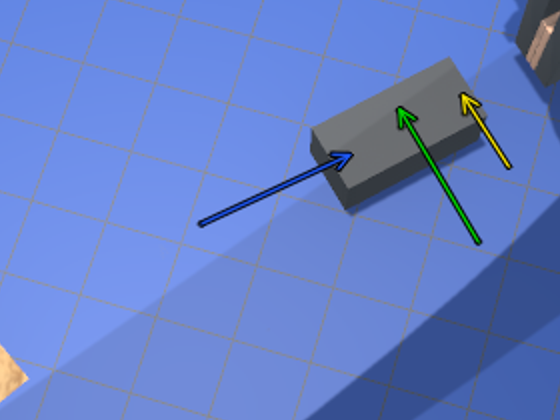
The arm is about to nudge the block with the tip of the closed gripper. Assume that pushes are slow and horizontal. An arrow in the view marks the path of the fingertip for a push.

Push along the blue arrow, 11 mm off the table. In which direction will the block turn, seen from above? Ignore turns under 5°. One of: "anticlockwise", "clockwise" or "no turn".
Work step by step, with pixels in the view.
The push goes from [201, 224] to [349, 155].
In the view, it goes mostly right.
The center of mass is at [396, 134].
The push's line passes through the center of mass.
Pushing right, through the center of mass, slides it with almost no turn.
Answer: no turn
